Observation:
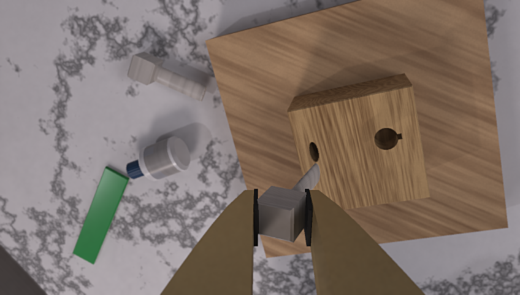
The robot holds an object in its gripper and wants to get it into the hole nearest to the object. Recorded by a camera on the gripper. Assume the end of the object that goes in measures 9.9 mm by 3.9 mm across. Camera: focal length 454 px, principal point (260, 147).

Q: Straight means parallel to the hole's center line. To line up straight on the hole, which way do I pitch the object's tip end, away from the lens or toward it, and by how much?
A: Away from the lens, 3.8°
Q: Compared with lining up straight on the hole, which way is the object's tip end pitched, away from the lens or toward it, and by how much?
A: Toward the lens, 3.8°
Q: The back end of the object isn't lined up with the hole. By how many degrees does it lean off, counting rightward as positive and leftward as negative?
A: -14.2°
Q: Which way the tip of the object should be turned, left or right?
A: It should be turned to the left.
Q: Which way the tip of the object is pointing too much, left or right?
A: It points too much to the right.
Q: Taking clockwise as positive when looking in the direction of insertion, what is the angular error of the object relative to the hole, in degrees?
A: 14.4°
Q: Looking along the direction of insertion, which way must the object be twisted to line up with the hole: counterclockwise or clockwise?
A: counterclockwise
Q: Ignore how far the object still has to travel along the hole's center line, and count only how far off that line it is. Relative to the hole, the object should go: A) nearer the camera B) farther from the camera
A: A
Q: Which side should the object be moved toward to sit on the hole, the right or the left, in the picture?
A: left
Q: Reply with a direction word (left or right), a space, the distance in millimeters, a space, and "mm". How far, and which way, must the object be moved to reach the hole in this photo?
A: left 3 mm
